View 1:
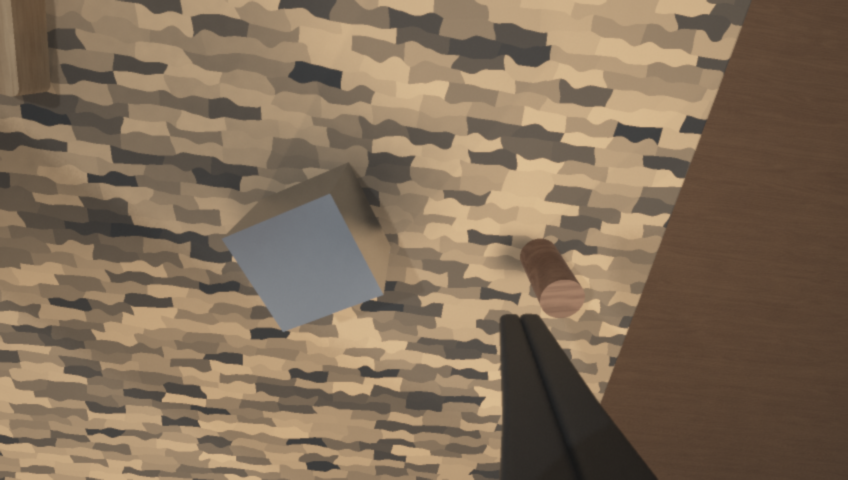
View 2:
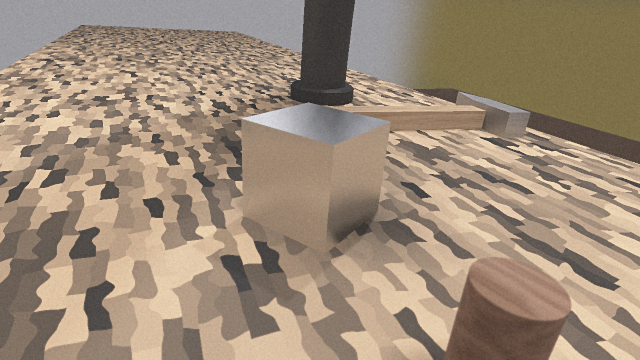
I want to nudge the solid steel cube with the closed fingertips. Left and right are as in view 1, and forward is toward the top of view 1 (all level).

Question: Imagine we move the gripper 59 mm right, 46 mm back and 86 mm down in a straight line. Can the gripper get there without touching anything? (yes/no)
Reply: no
